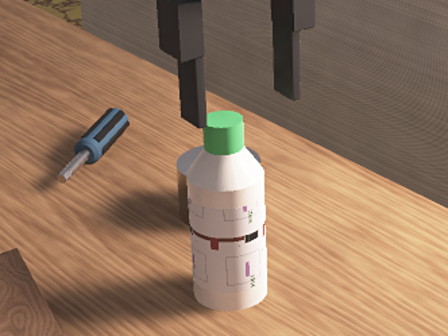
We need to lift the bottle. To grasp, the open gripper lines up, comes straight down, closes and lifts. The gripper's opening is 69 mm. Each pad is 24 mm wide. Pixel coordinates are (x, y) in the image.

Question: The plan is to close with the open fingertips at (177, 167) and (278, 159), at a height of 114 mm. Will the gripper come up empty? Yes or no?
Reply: Yes
